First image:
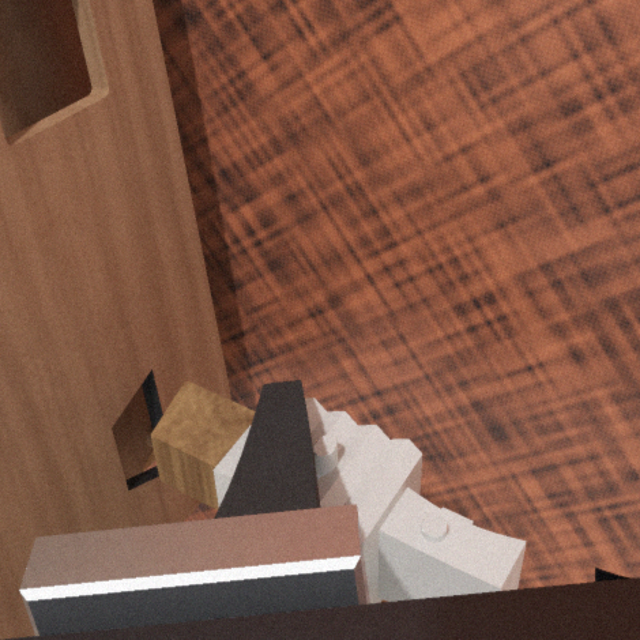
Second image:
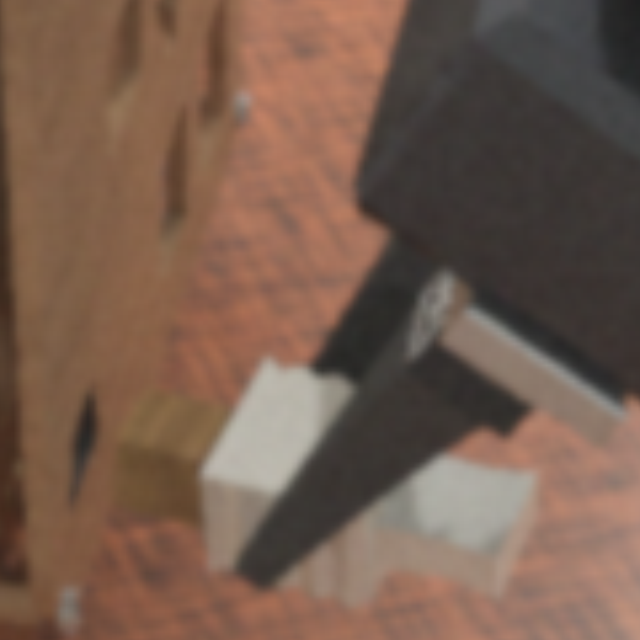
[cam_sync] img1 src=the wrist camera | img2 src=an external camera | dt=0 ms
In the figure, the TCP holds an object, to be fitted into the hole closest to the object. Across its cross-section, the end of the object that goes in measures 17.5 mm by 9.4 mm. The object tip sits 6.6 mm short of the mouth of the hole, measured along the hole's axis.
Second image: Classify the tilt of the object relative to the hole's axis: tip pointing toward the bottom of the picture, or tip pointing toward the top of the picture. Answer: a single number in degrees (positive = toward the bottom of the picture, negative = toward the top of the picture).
-7

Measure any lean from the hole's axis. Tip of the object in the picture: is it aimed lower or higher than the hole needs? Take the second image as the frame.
higher

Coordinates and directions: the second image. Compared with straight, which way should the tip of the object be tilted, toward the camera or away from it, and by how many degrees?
Toward the camera, 10°

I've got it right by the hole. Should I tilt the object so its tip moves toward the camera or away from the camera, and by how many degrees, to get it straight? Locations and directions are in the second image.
Tip toward the camera, 10°

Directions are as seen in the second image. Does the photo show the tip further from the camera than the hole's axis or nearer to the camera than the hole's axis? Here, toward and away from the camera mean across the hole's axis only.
further

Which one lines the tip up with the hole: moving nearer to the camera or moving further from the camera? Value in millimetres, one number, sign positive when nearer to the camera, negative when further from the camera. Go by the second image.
1.9

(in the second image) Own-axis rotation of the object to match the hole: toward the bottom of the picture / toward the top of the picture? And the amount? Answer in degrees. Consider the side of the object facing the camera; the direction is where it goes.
9° up

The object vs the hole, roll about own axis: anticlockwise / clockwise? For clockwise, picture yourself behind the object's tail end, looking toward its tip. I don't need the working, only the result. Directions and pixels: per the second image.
anticlockwise

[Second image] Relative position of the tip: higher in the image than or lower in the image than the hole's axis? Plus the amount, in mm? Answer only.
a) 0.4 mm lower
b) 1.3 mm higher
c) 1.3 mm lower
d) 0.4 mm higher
b

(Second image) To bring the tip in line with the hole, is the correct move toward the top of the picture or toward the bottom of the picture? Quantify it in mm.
1.3 mm down
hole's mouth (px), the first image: x=142, y=439
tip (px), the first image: x=172, y=437
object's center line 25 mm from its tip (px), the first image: x=310, y=504
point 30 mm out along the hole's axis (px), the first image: x=302, y=486
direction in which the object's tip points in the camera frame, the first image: [-0.85, -0.34, 0.41]
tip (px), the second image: x=134, y=438
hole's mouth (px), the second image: x=83, y=441
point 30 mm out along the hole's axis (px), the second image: x=299, y=468
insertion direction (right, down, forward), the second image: [-0.99, -0.14, 0.06]
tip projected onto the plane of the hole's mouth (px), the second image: x=87, y=432
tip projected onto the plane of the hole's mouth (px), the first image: x=140, y=427
